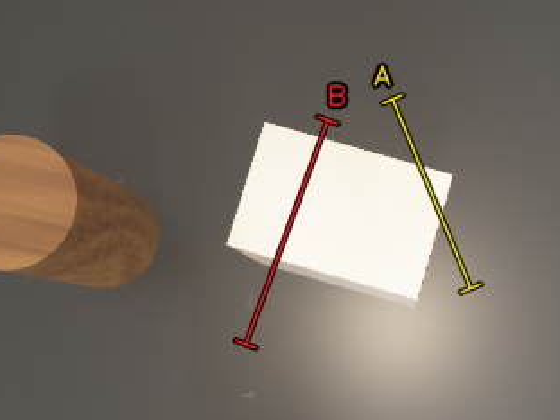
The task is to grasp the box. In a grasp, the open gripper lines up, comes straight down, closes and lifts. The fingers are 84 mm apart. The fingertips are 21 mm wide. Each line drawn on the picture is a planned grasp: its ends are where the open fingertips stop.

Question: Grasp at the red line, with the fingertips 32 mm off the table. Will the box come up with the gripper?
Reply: Yes
